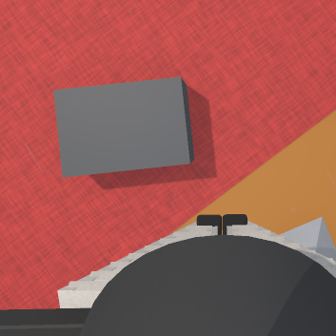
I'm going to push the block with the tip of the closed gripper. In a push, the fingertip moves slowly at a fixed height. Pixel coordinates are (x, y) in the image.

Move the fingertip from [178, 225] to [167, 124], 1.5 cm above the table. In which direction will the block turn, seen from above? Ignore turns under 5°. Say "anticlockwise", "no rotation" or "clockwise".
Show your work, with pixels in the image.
In the image, it goes mostly up.
The center of mass is at [129, 127].
The push's line passes right of the center of mass.
Pushing up, right of the center of mass, turns it counterclockwise.
Answer: anticlockwise
